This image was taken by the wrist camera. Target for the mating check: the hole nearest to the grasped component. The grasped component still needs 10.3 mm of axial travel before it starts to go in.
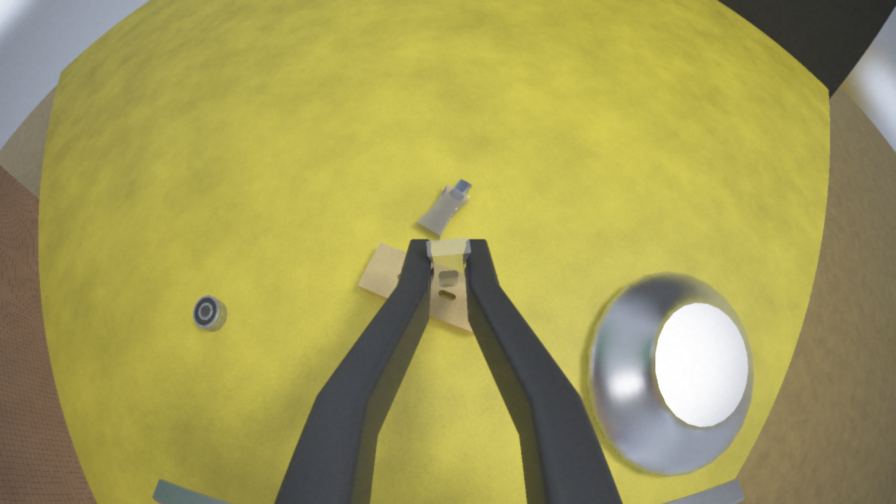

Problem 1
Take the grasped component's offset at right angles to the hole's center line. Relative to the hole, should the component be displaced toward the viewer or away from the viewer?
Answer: Toward the viewer

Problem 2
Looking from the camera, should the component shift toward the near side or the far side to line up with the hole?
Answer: Near side

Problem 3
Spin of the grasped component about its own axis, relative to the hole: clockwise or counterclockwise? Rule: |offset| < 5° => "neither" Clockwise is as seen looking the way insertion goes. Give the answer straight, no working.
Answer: counterclockwise

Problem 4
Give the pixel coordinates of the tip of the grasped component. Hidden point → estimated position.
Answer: (448, 283)

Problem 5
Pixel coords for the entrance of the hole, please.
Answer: (447, 295)

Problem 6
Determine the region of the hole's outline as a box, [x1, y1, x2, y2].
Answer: [438, 289, 455, 300]

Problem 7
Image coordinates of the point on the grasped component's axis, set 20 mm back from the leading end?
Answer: (448, 265)

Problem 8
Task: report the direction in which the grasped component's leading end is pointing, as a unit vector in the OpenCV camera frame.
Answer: [0.00, 0.42, 0.91]

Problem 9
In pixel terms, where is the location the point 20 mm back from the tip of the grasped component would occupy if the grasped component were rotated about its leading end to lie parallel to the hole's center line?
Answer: (448, 265)

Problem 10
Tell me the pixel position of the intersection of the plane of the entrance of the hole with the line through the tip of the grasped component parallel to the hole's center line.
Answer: (448, 291)

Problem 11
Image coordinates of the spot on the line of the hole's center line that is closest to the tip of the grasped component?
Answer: (447, 287)
